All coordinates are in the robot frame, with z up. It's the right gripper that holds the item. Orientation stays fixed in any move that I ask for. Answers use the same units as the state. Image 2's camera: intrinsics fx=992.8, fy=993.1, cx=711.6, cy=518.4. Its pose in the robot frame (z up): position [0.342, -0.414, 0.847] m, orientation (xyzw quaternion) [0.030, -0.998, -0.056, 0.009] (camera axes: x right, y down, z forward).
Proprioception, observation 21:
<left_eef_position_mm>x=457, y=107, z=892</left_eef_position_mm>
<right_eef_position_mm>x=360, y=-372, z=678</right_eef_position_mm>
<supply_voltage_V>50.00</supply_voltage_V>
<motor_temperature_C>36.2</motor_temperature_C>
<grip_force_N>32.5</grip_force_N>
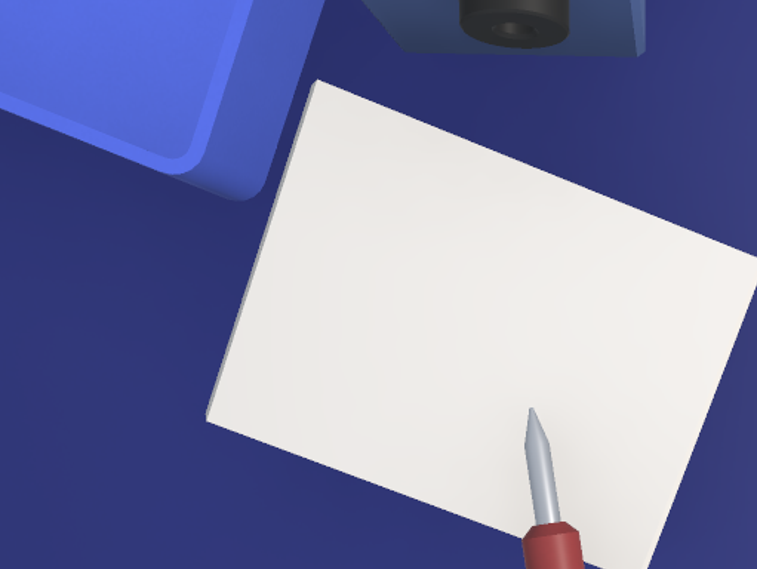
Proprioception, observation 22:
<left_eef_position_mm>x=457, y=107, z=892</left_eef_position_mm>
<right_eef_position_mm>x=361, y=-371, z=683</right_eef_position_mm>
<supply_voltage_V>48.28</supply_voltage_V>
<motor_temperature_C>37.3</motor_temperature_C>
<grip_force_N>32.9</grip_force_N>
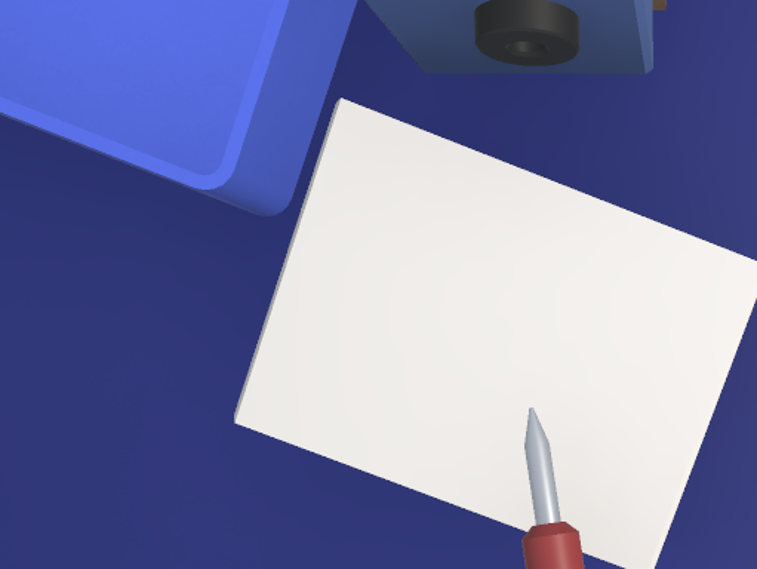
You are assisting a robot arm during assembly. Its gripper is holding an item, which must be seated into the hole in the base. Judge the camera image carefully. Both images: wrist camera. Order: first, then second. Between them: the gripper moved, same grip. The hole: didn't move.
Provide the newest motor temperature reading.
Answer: 37.3 C
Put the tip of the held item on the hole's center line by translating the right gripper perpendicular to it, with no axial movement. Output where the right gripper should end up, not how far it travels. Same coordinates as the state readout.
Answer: x=361, y=-371, z=679
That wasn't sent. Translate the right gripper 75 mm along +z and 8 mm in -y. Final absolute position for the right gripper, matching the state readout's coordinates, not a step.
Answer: x=361, y=-379, z=758
